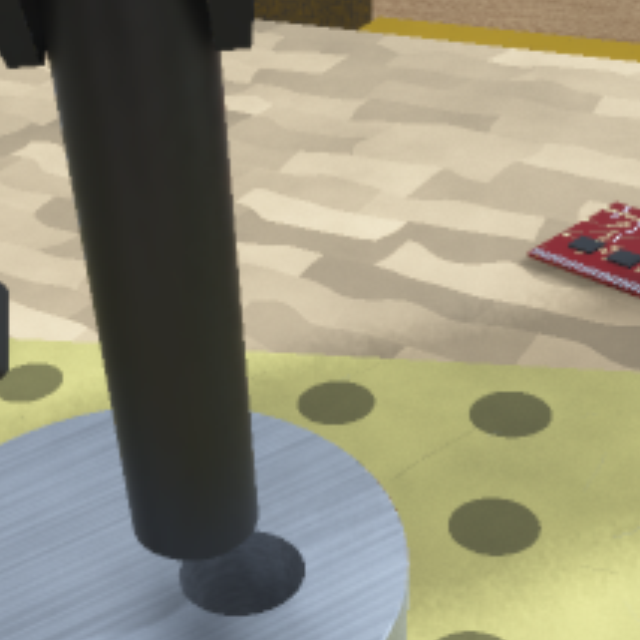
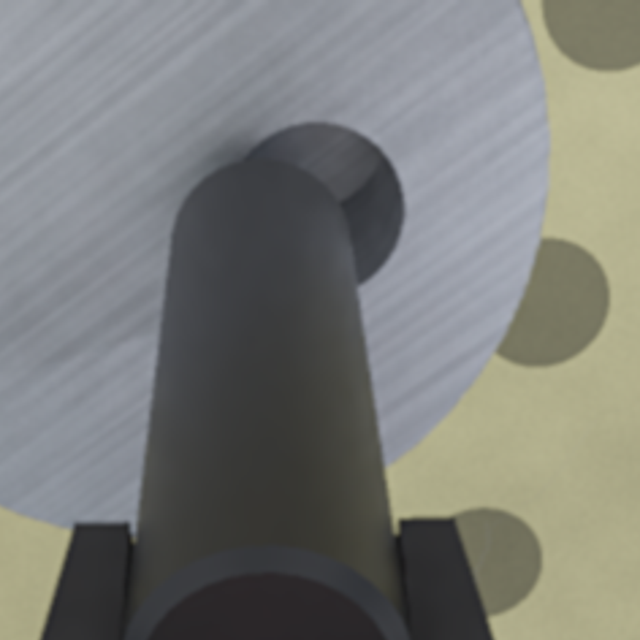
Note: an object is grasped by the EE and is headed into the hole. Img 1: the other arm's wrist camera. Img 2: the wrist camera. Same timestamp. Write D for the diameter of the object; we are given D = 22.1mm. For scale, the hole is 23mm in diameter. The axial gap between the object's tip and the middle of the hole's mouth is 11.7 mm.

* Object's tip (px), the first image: (196, 524)
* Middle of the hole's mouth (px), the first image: (241, 571)
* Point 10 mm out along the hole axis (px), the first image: (237, 529)
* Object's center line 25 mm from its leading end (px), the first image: (180, 405)
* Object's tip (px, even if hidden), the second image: (260, 245)
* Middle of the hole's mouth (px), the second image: (315, 212)
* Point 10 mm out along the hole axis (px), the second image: (317, 236)
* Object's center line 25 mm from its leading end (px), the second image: (261, 316)
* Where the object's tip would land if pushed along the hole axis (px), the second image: (260, 216)
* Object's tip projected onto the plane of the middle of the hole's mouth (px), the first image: (202, 573)
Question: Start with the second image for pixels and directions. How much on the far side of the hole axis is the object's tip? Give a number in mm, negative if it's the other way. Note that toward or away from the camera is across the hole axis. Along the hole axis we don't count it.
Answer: 0
